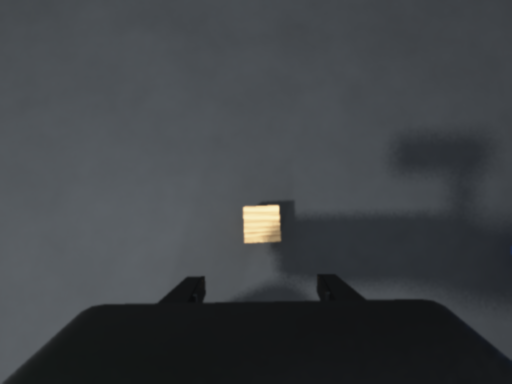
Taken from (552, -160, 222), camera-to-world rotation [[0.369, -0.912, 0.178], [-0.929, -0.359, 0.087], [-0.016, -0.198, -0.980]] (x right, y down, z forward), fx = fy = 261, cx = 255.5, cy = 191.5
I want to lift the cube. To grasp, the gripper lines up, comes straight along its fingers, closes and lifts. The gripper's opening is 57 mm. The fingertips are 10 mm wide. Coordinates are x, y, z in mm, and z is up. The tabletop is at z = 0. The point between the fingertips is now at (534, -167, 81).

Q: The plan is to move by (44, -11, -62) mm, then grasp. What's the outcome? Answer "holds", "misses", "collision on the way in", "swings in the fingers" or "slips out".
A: collision on the way in
